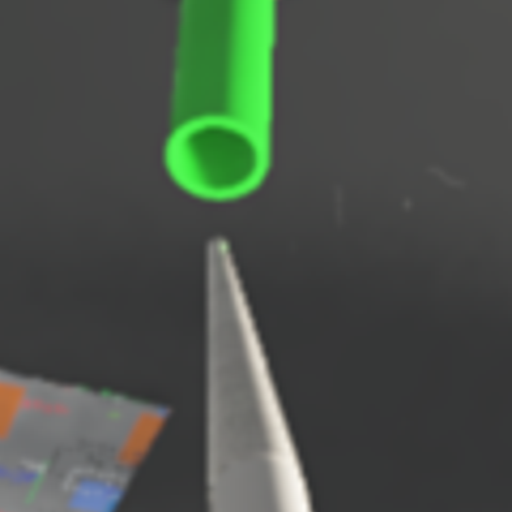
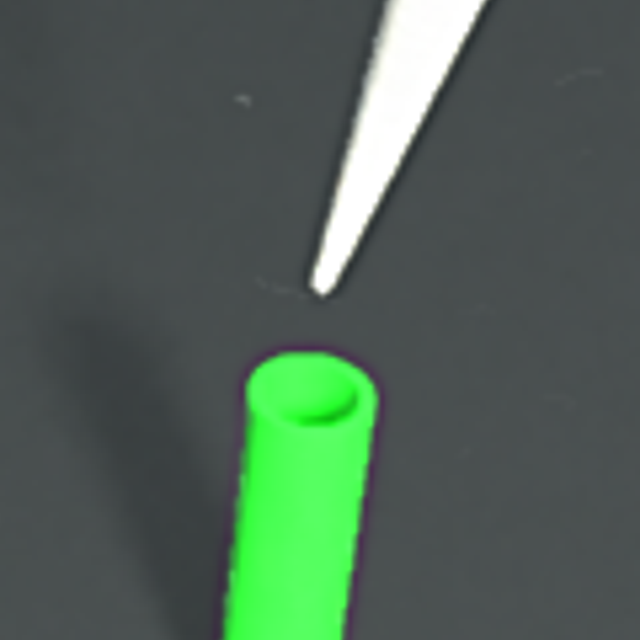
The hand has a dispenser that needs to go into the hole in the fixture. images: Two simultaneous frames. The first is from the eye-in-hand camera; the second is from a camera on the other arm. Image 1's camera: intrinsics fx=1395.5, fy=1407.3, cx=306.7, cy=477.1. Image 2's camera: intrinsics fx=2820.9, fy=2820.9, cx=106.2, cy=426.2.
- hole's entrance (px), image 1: (217, 158)
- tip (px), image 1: (216, 244)
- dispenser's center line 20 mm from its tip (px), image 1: (230, 333)
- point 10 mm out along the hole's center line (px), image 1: (214, 204)
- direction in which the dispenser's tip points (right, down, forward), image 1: [-0.14, -0.69, 0.71]
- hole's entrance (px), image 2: (311, 394)
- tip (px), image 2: (321, 283)
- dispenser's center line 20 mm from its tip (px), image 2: (373, 149)
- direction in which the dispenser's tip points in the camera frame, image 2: [-0.23, 0.69, 0.68]
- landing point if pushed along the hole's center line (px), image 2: (306, 399)
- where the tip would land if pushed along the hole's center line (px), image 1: (221, 163)

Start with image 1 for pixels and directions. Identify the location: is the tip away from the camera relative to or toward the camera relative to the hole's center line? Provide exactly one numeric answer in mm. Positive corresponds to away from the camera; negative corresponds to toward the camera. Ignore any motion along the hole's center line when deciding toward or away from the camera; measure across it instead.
0.9

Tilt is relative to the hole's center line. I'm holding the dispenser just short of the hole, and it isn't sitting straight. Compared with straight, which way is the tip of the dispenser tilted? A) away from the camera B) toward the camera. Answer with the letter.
A

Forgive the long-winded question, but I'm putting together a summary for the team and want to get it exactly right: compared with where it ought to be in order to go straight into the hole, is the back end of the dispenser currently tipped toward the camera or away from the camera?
Toward

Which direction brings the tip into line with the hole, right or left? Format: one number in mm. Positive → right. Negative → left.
-0.7

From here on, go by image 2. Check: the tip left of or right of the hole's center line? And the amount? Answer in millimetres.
0.5 mm left

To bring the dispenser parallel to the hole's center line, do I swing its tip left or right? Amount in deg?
11° right

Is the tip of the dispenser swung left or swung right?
It's swung left.
